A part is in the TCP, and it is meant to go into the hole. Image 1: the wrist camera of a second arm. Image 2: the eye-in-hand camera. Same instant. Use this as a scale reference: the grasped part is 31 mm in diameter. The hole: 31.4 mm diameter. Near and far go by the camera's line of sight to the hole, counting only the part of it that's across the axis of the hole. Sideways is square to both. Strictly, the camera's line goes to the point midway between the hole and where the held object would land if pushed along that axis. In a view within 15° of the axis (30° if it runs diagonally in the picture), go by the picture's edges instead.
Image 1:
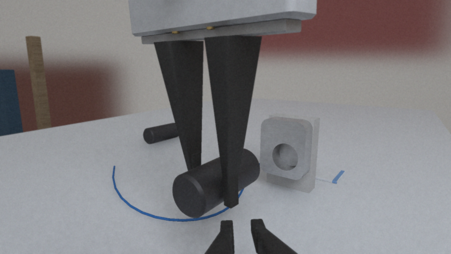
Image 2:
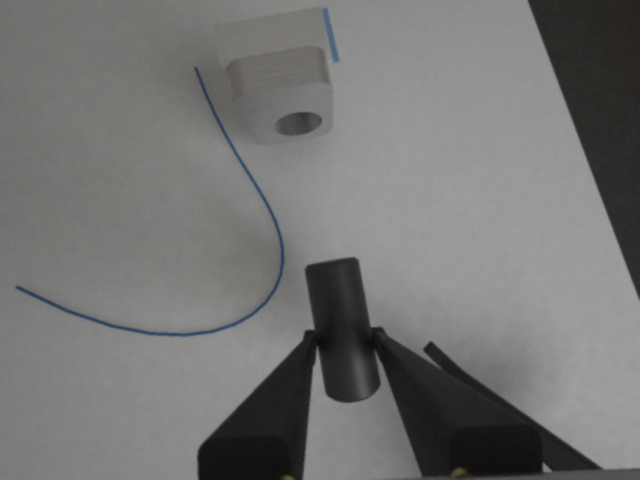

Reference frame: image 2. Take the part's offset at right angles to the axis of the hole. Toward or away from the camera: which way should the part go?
Away from the camera

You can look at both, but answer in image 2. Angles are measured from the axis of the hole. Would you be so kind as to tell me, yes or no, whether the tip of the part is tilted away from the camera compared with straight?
No

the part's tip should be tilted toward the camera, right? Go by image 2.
no

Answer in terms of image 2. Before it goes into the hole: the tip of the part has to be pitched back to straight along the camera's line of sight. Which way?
Away from the lens

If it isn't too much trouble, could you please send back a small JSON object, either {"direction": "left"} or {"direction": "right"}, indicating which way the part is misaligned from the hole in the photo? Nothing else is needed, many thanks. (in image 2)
{"direction": "right"}
